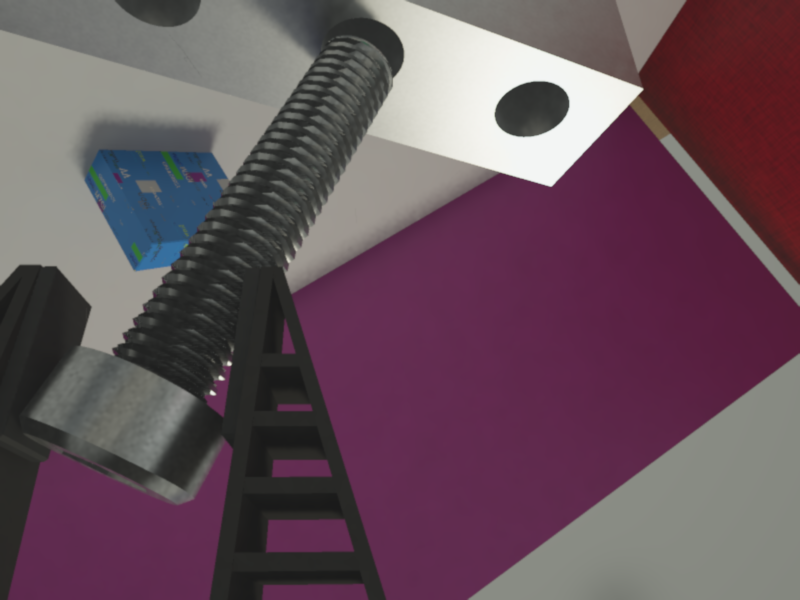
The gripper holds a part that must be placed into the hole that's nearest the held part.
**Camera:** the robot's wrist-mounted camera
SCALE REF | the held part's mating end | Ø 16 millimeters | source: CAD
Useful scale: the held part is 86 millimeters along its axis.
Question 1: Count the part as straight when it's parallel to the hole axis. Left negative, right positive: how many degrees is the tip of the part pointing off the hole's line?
22°
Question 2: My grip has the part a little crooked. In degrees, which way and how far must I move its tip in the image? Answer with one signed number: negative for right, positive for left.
22°
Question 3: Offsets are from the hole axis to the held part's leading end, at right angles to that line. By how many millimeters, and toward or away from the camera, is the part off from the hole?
1.0 mm away from the camera.
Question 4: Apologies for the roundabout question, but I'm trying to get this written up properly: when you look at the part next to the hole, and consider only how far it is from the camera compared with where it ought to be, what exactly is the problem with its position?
It's too far from the camera
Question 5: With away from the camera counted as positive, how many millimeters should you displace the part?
-1.0 mm
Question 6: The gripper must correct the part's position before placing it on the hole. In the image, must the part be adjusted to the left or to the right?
To the right
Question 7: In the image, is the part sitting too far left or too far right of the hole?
Left
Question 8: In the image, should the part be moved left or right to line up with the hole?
Right
